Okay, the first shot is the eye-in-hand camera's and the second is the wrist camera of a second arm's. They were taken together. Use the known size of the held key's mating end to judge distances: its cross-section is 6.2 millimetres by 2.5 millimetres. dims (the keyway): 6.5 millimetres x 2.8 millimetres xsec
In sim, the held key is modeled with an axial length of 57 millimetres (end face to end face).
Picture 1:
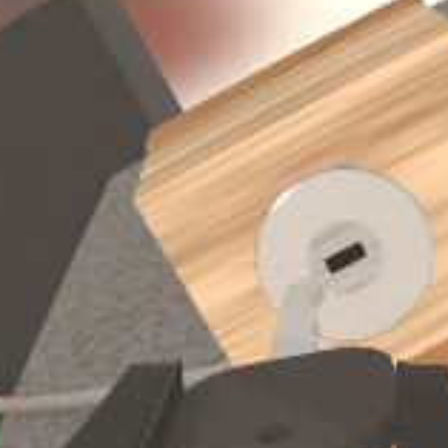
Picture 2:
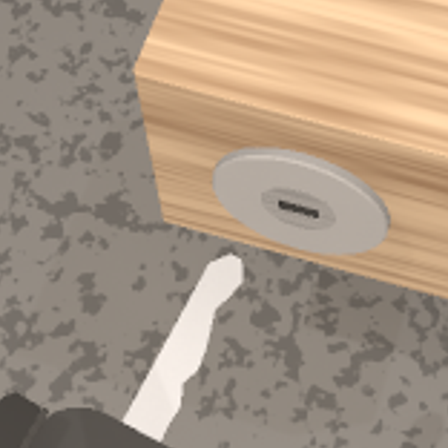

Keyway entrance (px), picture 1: (345, 257)
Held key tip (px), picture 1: (307, 286)
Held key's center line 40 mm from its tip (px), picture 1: (285, 402)
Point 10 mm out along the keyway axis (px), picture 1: (352, 277)
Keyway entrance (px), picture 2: (298, 209)
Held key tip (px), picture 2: (234, 259)
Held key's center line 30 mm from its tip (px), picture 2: (141, 433)
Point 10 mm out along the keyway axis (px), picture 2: (279, 264)
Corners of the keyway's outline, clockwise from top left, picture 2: (278, 199), (318, 210), (318, 218), (278, 208)
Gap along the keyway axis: 12 mm
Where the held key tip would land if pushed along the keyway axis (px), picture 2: (259, 190)
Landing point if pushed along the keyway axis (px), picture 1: (302, 261)
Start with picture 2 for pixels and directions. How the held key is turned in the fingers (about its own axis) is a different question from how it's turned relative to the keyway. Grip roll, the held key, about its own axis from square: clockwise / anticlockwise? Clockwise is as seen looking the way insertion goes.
Anticlockwise
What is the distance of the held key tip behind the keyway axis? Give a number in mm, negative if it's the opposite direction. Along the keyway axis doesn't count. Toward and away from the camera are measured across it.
-2
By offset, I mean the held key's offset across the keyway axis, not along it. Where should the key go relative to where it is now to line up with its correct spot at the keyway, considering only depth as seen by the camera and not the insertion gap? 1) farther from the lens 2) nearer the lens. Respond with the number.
1
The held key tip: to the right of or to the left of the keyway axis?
Left
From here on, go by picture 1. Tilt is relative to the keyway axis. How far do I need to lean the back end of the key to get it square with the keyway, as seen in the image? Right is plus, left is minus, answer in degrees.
8°
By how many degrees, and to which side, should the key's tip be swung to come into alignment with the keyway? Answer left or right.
8 degrees, left
